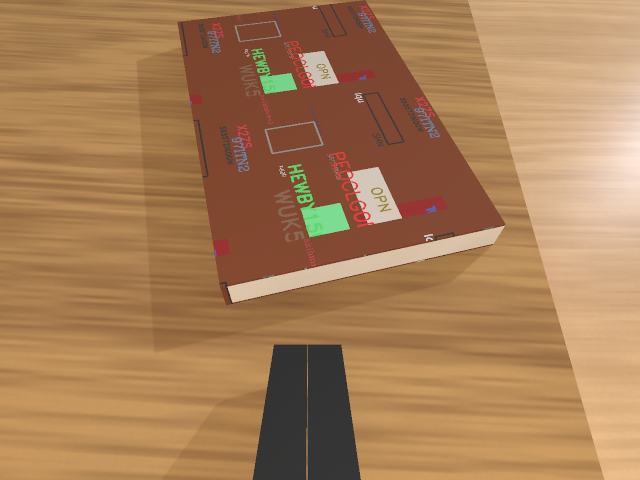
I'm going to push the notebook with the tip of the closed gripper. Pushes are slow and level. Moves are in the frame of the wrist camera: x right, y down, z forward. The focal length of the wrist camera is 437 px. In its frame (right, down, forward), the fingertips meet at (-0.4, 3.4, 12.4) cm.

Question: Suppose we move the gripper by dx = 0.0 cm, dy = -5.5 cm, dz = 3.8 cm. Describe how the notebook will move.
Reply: It slides along with almost no turn.
